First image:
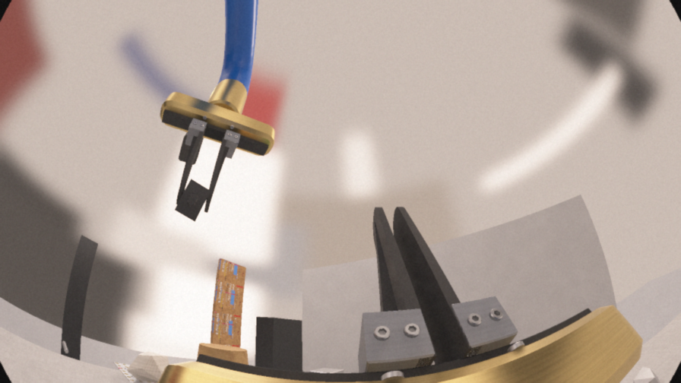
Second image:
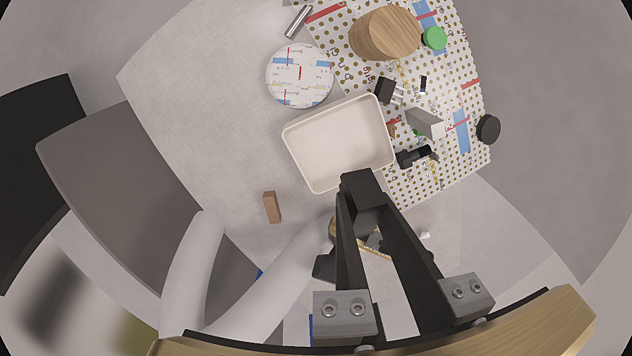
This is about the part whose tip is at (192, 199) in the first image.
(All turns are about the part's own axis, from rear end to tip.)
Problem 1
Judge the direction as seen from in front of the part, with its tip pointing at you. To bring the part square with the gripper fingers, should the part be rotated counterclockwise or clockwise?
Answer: Counterclockwise

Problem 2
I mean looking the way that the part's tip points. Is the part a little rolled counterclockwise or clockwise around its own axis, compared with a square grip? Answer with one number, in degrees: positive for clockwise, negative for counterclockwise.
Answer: -15
